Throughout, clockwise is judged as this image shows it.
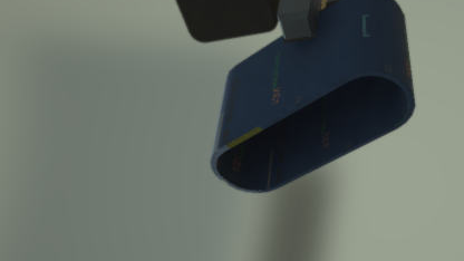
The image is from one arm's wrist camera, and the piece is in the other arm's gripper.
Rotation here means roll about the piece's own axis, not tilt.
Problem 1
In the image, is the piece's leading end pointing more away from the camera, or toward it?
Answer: toward

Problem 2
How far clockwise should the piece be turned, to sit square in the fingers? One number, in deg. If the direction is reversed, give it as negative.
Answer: 25
